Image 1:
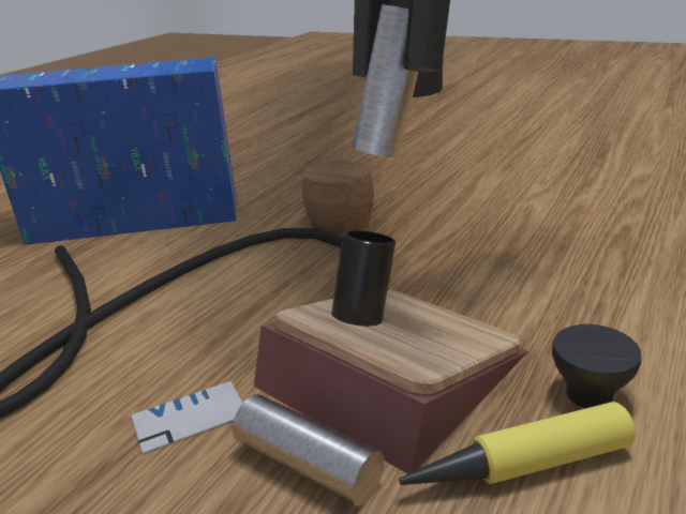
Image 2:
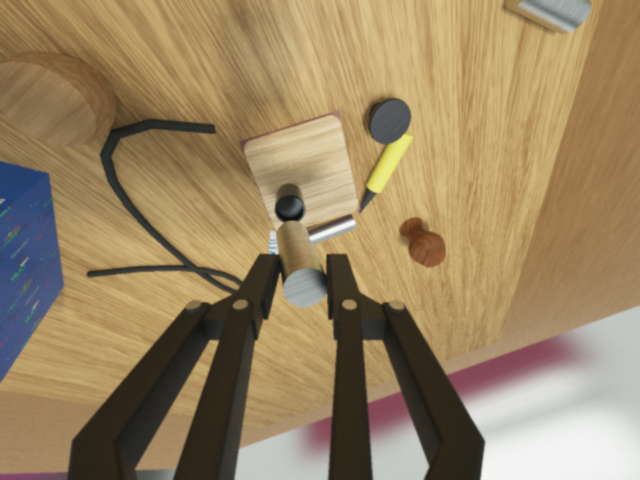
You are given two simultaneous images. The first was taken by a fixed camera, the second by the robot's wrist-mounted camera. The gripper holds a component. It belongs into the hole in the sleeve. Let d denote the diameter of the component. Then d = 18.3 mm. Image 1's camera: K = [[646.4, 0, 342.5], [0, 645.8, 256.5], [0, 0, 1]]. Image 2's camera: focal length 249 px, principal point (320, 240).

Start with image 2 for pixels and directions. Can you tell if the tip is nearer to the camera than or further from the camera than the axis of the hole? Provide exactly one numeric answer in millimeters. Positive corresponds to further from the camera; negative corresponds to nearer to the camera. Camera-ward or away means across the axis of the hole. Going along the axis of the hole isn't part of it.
3.9

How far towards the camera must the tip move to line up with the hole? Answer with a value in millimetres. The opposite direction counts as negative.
3.9

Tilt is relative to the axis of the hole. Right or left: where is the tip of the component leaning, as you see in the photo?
left
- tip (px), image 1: (375, 151)
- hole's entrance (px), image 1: (369, 236)
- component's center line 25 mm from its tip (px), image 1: (389, 86)
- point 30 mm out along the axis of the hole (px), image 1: (381, 162)
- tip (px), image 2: (291, 235)
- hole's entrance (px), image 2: (290, 210)
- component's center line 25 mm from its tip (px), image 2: (297, 255)
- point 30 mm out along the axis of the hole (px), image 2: (291, 226)
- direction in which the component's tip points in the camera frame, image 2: [-0.21, -0.41, 0.89]
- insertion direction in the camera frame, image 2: [-0.13, -0.43, 0.90]
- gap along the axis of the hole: 34.2 mm
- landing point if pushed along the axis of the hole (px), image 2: (290, 215)
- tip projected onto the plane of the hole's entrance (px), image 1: (362, 236)

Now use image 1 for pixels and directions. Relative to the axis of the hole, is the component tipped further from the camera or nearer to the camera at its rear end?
nearer
